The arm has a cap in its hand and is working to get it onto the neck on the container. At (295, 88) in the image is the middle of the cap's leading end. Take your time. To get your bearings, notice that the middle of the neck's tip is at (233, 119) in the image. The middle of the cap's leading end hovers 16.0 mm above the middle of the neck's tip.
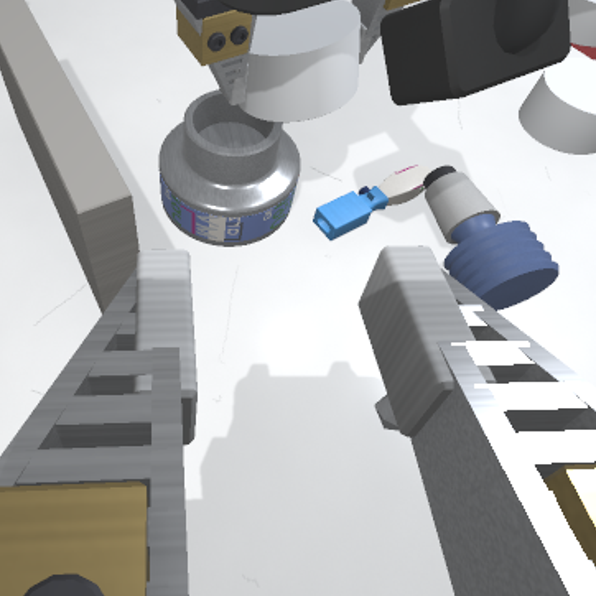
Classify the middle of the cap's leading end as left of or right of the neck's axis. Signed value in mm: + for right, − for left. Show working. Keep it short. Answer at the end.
Bottom at (295, 88), neck at (233, 119)
Gap along the axis ≈ 16.0 mm
Pushed straight on, it lands at (289, 119)
Its miss has a component of 55.7 px right
Scale that way ≈ 2.35 px/mm
Offset = 55.7 / 2.35 = 23.7 mm
=> 23.7
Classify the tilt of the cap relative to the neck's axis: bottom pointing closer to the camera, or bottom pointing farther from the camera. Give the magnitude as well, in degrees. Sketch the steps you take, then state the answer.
Bottom at (295, 88)
20 mm back along its center line: (292, 40)
If it were straight, that would be at (305, 44)
The difference has a component of 4.0 px farther from the camera
At about 1.58 px/mm, that's 4.0 / 1.58 = 2.5 mm
Its rear end leans asin(2.5 / 20) = 7° that way, so its bottom points closer to the camera
=> 7 deg closer
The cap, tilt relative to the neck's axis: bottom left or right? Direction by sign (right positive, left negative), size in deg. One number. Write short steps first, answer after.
Bottom at (295, 88)
20 mm back along its center line: (292, 40)
If it were straight, that would be at (305, 44)
The difference has a component of 12.3 px left
At about 2.71 px/mm, that's 12.3 / 2.71 = 4.5 mm
Its rear end leans asin(4.5 / 20) = 13° that way, so its bottom points right
=> 13
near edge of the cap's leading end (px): (291, 122)
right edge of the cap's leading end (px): (358, 83)
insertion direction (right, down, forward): [-0.01, 0.56, 0.83]
